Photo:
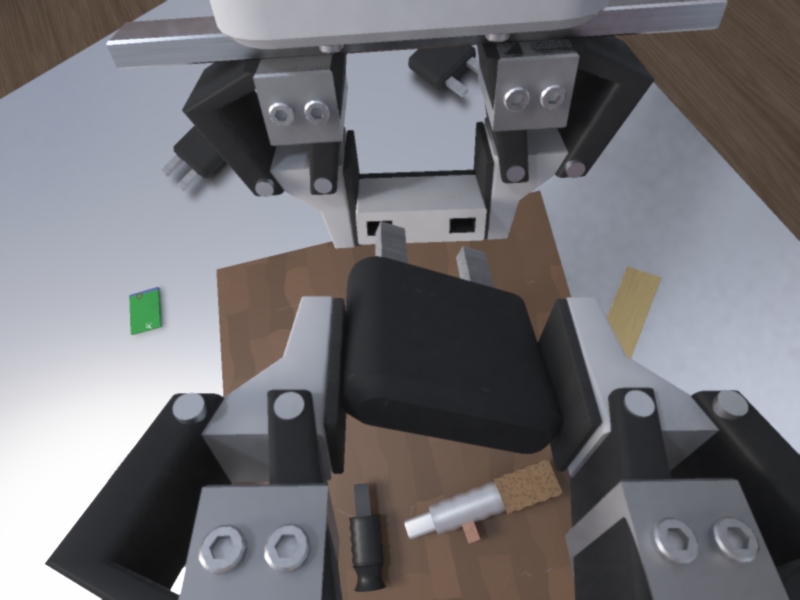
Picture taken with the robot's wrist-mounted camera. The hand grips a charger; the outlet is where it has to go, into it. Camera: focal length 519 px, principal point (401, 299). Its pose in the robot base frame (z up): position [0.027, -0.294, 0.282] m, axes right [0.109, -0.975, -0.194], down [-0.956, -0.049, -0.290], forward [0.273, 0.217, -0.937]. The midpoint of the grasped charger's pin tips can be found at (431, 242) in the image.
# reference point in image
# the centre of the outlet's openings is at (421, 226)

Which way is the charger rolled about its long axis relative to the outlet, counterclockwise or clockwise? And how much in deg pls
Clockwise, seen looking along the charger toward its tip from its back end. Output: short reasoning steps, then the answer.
Across its tip, its midline runs from (377, 226) to (481, 257)
Matched to the outlet, that would run from (374, 244) to (487, 239)
So it's rolled about 23° clockwise
Final answer: clockwise, 23°
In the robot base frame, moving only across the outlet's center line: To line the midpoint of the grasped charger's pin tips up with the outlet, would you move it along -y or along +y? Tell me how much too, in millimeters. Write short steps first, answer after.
Move right ≈ -2.1 mm, along [0.19, -0.98, -0.11]
Move to the far side ≈ 0.9 mm, along [-0.54, -0.02, -0.84]
y: -2.1 × -0.98 + 0.9 × -0.02 = 2.0 mm
Final answer: +y, 2.0 mm
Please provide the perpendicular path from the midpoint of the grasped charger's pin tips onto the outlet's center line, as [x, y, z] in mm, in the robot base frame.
[-0.9, 2.1, -0.5]
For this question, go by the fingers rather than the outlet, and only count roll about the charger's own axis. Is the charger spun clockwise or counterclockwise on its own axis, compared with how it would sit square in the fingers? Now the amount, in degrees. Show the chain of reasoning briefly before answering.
Across its tip, its midline runs from (377, 226) to (481, 257)
Square in the fingers, that would run from (374, 242) to (486, 242)
So it's rolled about 19° clockwise
Final answer: clockwise, 19°
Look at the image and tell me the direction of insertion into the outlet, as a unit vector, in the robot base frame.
[0.82, 0.22, -0.53]
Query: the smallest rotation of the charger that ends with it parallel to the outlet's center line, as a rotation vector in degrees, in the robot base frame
[-1, 2, -1]
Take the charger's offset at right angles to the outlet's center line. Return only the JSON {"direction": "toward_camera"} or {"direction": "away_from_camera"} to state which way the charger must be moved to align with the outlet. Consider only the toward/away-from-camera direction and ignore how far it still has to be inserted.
{"direction": "away_from_camera"}
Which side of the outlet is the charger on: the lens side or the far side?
the lens side
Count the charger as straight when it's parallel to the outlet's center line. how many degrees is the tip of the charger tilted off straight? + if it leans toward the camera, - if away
+2°
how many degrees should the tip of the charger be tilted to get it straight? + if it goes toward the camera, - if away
-2°
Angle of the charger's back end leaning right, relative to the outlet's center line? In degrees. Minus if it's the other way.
1
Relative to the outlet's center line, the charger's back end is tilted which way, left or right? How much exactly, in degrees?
right, 1°
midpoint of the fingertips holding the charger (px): (445, 329)
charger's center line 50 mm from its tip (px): (454, 404)
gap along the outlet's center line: 9.1 mm
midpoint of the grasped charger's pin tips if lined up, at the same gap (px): (422, 245)
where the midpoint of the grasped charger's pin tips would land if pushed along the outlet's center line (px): (428, 223)
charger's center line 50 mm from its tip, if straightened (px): (449, 398)
